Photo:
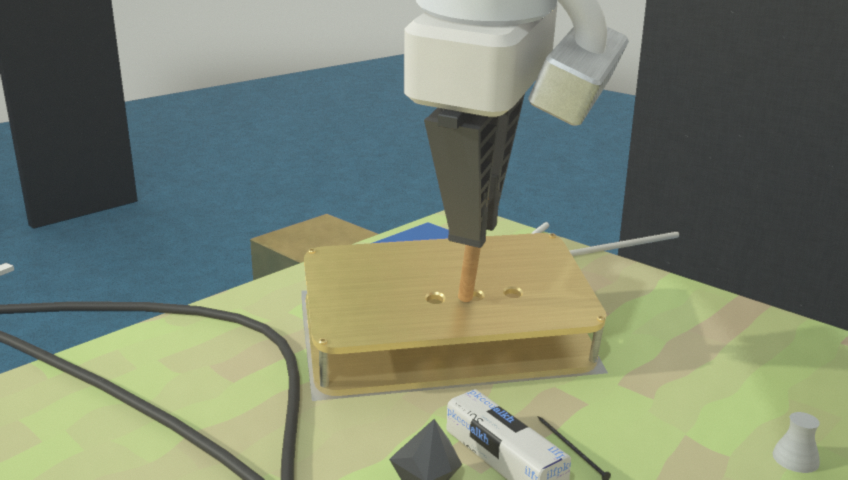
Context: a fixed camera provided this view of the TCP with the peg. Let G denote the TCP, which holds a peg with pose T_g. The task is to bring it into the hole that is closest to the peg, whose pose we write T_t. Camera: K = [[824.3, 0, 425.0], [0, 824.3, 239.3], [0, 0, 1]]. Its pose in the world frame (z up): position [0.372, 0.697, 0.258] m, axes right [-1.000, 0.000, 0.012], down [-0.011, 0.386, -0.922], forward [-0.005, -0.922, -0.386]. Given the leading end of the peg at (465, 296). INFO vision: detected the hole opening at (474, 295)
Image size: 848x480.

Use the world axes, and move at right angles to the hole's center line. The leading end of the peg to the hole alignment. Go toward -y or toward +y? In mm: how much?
-y, 5.2 mm

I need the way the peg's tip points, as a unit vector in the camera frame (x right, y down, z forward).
[-0.07, 0.74, 0.67]

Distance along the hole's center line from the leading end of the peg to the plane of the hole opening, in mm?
2.6 mm

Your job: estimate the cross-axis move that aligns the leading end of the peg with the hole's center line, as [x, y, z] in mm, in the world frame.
[-5.7, -5.2, 0.7]

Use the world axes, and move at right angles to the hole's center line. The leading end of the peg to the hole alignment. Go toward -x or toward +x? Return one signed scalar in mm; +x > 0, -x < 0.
-5.7

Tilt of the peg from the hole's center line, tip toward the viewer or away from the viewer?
away

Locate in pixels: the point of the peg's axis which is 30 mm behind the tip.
(471, 259)

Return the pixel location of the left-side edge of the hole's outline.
(466, 294)

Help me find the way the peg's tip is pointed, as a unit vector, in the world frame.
[0.06, -0.34, -0.94]

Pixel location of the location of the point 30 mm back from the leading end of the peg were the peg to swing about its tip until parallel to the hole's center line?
(469, 253)

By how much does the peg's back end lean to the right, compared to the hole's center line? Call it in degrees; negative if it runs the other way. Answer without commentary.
+2.7

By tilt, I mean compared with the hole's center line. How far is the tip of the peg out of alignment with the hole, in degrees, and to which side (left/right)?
2.7 degrees, left

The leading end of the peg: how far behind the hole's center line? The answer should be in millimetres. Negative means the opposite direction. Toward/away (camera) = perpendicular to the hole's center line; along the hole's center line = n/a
-5.8

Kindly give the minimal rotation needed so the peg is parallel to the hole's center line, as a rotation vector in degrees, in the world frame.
[10, 2, 0]
